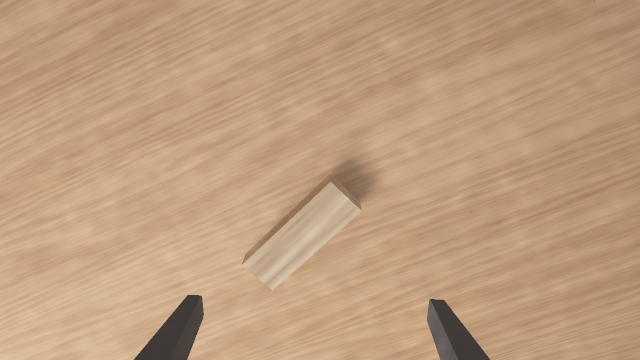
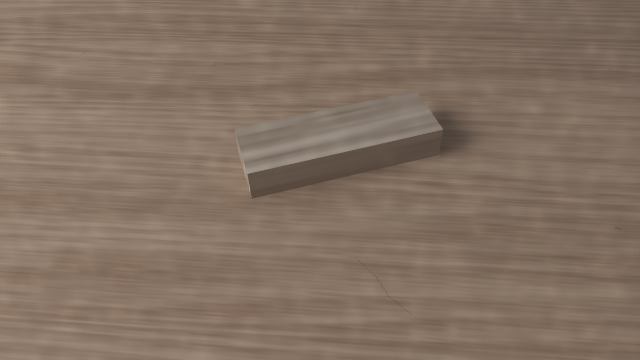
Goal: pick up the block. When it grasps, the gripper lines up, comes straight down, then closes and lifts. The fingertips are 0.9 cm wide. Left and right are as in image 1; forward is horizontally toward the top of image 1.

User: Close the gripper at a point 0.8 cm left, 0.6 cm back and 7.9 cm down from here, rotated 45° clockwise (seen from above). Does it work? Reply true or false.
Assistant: true
